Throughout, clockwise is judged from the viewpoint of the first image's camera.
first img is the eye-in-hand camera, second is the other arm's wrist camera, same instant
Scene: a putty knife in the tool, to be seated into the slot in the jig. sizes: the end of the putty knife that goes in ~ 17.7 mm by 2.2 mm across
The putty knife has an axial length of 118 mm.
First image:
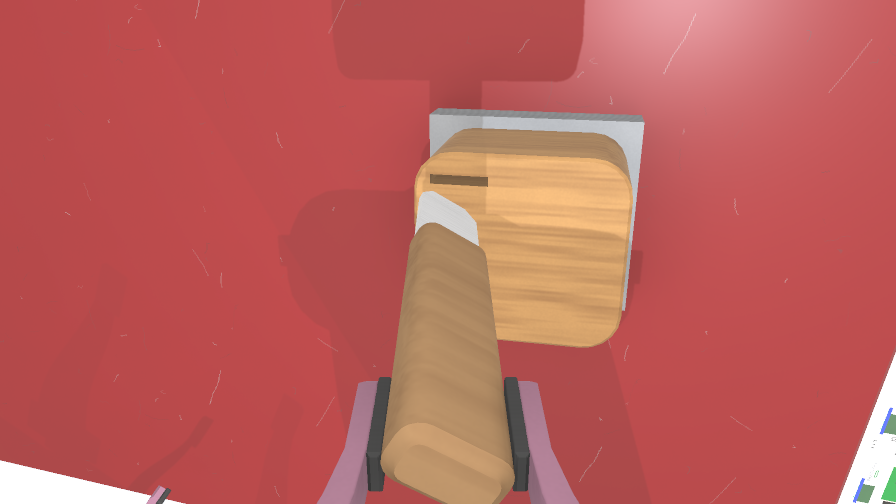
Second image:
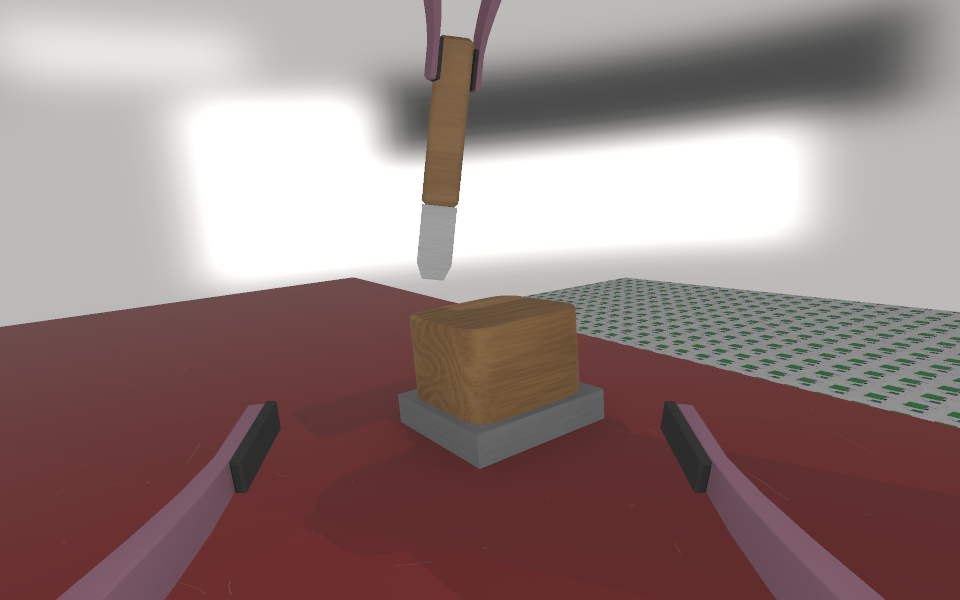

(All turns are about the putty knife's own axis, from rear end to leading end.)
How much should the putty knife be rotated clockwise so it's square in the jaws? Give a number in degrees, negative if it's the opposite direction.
-31.2
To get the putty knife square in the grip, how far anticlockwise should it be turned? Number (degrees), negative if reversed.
31.2
